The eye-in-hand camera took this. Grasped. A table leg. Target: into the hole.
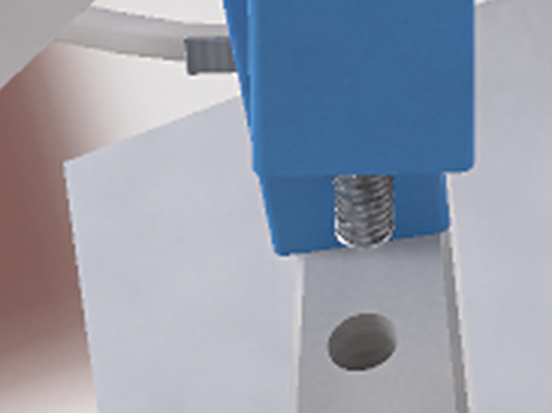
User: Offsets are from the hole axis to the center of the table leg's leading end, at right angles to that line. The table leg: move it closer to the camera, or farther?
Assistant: Closer
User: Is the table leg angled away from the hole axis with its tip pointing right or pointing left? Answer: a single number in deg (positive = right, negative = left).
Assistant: -9
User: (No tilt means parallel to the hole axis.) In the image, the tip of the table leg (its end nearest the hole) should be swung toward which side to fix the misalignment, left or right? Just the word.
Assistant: right
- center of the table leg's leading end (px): [364, 230]
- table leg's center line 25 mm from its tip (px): [361, 11]
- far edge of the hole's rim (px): [357, 314]
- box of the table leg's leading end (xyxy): [335, 210, 393, 251]
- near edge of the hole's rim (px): [368, 369]
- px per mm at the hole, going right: 10.0
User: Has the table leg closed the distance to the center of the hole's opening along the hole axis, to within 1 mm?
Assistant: no
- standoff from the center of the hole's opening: 11 mm
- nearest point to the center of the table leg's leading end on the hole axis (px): [345, 255]
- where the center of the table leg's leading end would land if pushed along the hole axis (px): [381, 314]
